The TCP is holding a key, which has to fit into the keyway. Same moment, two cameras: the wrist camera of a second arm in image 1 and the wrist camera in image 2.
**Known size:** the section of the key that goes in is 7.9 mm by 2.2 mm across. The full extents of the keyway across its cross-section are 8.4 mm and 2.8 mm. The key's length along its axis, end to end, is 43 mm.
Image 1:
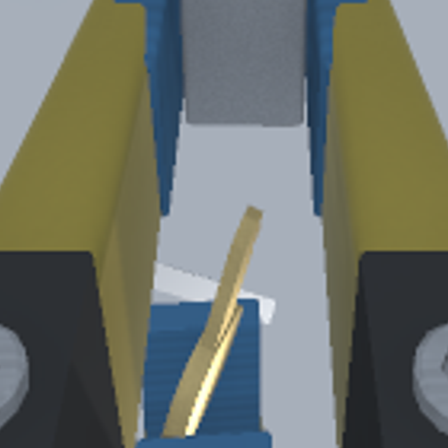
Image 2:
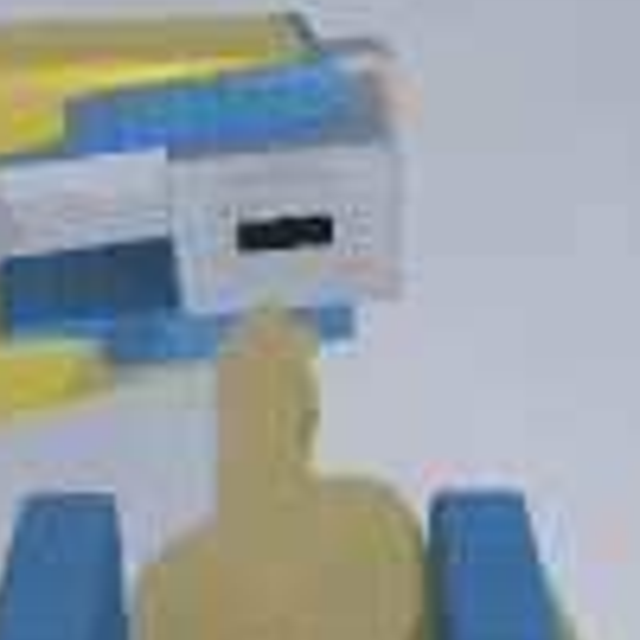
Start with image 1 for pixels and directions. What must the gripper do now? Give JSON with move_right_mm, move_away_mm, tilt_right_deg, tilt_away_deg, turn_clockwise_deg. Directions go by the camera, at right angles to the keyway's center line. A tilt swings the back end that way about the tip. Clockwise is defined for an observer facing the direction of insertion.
{"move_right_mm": -0.9, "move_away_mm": 1.0, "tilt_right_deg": 14, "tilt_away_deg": 0, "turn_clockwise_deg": 19}
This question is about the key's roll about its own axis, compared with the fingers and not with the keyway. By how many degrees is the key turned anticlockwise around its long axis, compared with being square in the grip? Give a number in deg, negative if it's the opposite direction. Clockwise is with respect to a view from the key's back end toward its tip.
24
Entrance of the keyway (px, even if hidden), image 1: [246, 82]
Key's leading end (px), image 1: [253, 213]
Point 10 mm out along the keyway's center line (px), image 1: [246, 145]
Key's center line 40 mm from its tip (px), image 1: [192, 407]
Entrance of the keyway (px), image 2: [284, 233]
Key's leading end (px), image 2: [268, 314]
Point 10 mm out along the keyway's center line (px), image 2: [284, 274]
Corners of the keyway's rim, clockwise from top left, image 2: [235, 222], [331, 213], [334, 244], [239, 253]
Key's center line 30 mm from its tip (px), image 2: [274, 590]
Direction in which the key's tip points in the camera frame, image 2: [-0.03, -0.73, 0.68]
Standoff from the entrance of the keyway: 21 mm
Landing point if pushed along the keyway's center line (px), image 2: [272, 224]
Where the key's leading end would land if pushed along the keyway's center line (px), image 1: [253, 87]
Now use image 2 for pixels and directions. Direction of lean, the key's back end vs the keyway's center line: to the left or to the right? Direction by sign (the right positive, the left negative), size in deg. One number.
2
